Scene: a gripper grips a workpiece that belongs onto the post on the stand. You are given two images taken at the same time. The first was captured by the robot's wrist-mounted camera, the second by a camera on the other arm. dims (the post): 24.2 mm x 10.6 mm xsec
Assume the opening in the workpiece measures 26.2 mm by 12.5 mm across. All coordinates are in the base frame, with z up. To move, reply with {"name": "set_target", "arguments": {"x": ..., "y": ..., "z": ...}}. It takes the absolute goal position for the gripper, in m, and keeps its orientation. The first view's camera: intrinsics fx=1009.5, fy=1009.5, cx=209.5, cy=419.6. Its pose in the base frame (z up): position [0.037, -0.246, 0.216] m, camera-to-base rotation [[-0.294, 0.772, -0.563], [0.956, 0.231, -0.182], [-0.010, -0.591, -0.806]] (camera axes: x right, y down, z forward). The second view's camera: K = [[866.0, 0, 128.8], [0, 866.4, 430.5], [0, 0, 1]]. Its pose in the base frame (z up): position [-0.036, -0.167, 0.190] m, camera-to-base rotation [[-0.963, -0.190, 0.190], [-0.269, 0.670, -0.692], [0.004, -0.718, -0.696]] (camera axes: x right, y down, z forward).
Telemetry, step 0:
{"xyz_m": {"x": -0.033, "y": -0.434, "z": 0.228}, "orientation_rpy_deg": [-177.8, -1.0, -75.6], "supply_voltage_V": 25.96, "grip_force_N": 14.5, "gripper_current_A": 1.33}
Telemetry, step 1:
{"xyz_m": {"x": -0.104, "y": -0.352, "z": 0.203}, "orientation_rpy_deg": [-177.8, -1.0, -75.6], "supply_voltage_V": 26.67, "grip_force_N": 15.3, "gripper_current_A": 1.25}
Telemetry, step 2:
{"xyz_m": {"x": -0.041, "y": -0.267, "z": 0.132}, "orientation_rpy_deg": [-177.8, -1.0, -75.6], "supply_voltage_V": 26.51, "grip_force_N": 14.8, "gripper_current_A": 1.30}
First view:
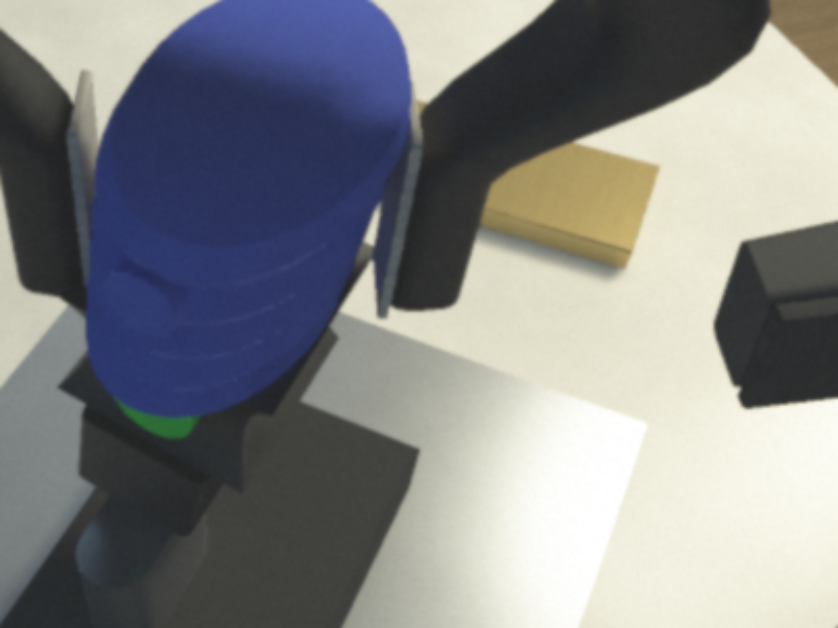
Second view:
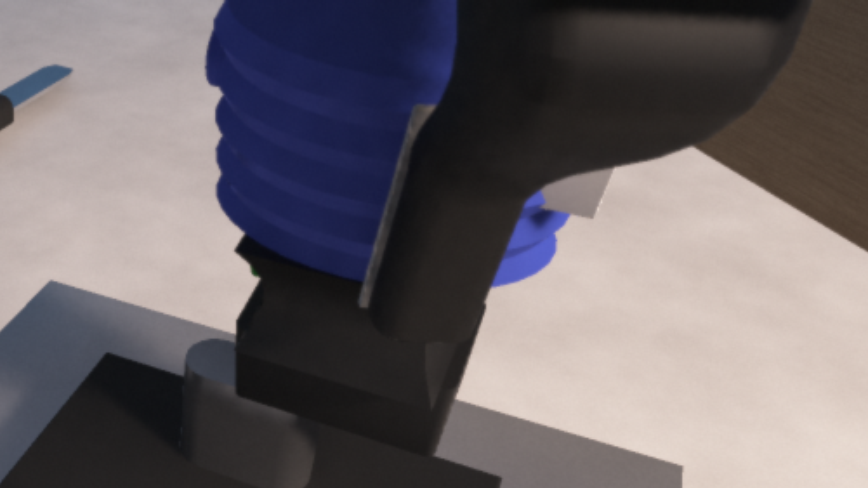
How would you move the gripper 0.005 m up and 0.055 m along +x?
{"name": "set_target", "arguments": {"x": 0.014, "y": -0.267, "z": 0.137}}
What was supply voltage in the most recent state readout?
26.51 V
